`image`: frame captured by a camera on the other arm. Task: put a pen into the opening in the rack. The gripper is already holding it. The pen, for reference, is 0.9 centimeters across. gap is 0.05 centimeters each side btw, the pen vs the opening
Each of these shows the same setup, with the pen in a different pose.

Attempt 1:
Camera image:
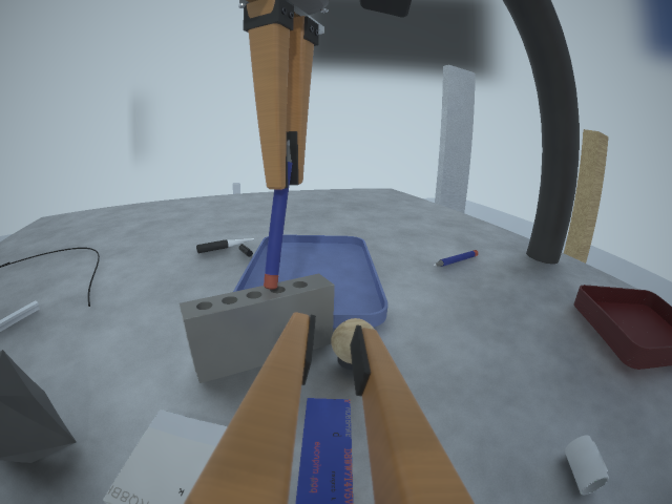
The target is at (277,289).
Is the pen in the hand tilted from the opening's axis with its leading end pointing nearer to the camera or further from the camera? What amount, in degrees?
nearer, 12 deg
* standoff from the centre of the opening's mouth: 1 mm

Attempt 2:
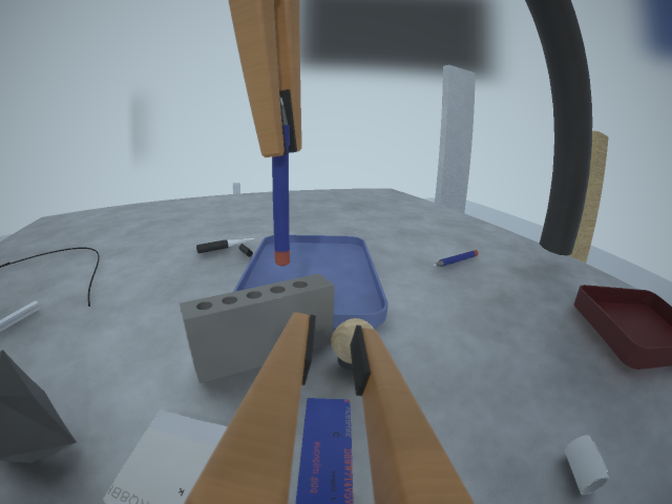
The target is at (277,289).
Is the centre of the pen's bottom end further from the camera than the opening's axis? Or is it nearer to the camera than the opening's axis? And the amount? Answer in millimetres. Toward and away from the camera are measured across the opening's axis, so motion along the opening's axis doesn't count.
nearer, 7 mm
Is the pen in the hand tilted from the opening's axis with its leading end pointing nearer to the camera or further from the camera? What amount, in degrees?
further, 5 deg
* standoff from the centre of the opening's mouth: 21 mm

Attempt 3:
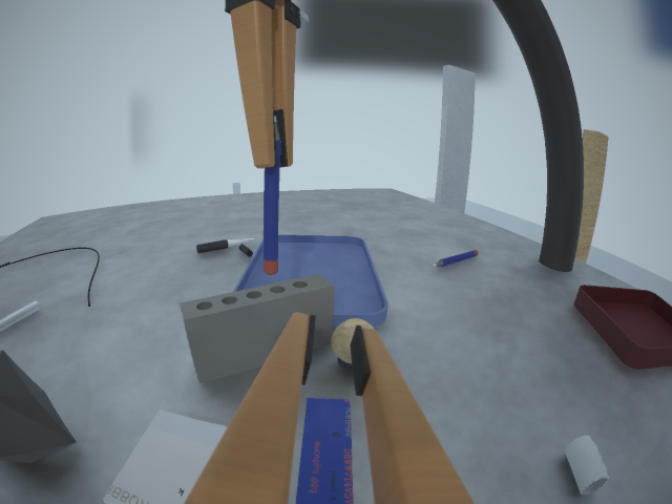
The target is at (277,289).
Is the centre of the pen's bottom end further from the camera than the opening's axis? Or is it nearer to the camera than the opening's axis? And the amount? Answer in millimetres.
nearer, 1 mm
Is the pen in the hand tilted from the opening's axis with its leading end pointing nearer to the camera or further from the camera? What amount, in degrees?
nearer, 4 deg
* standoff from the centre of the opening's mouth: 12 mm

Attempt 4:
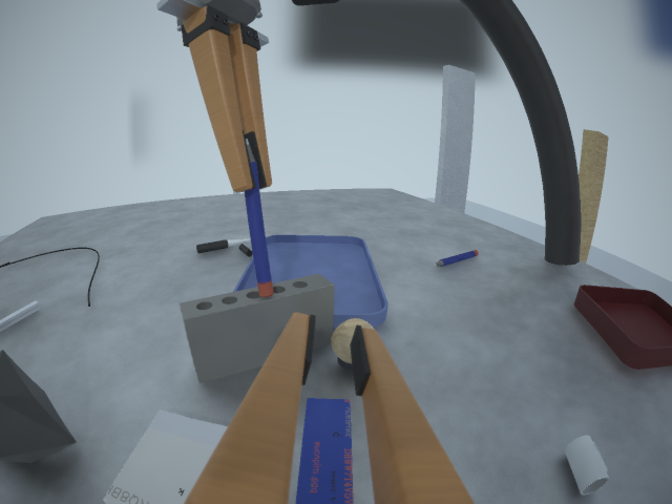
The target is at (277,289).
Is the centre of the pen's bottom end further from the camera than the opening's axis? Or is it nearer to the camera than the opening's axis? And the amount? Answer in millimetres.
nearer, 9 mm
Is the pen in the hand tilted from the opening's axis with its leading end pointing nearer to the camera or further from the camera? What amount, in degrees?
nearer, 9 deg
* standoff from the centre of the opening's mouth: 1 mm

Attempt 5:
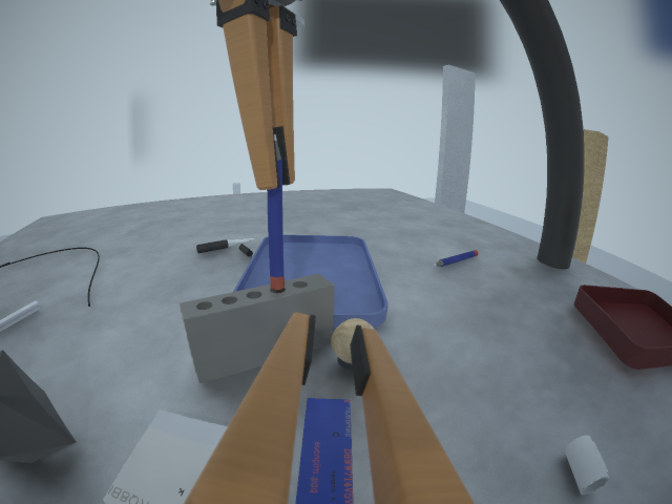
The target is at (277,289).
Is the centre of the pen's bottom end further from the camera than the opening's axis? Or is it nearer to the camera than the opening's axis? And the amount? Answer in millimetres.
0 mm
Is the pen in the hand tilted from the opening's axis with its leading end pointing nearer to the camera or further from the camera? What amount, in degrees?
0 deg
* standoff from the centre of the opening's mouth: 1 mm

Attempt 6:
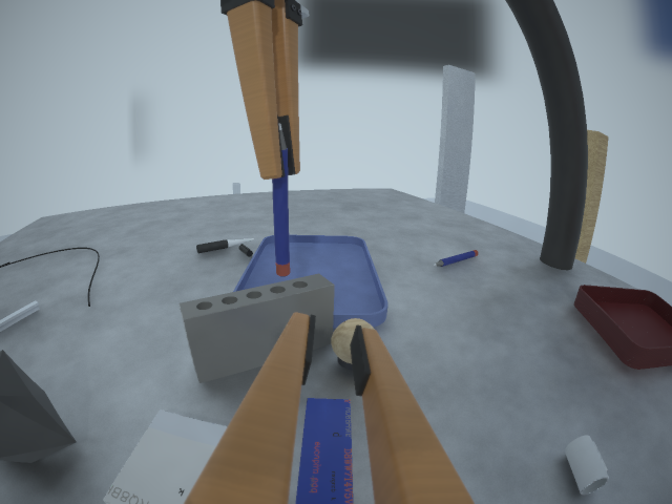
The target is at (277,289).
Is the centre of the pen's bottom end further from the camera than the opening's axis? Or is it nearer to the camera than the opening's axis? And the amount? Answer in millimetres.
further, 6 mm
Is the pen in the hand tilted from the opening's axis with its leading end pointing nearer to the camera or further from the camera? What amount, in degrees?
further, 8 deg
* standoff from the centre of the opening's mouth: 8 mm

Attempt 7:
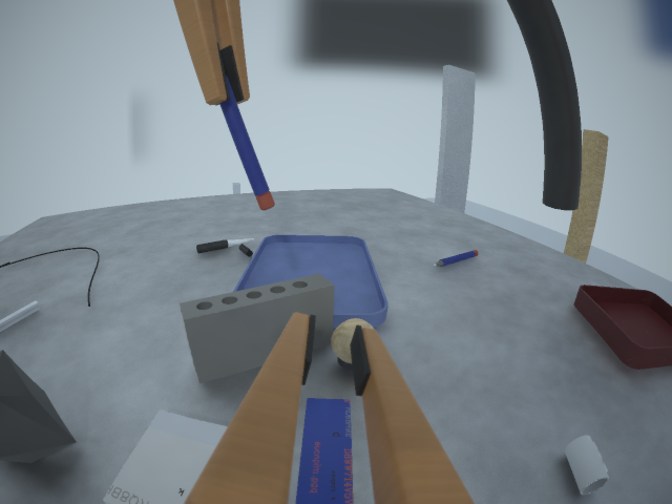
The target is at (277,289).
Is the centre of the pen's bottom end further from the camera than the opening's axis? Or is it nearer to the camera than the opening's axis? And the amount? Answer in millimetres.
nearer, 2 mm
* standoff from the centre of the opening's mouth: 53 mm

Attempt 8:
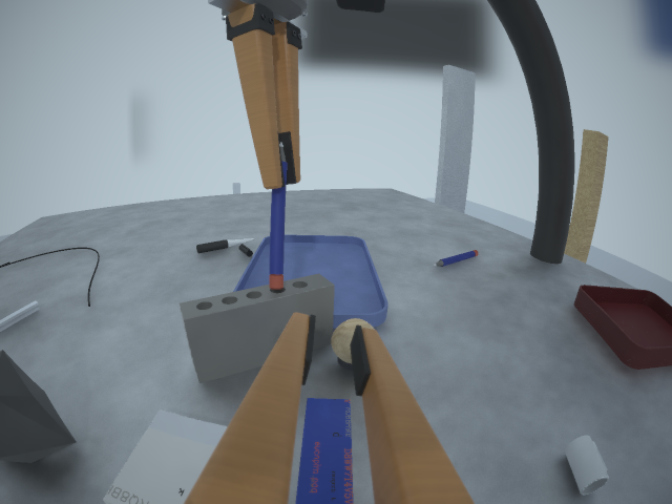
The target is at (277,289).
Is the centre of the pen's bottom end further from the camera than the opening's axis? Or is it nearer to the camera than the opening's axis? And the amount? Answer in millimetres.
nearer, 4 mm
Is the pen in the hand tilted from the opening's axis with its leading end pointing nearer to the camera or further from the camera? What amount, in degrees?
nearer, 20 deg
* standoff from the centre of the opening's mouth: 2 mm
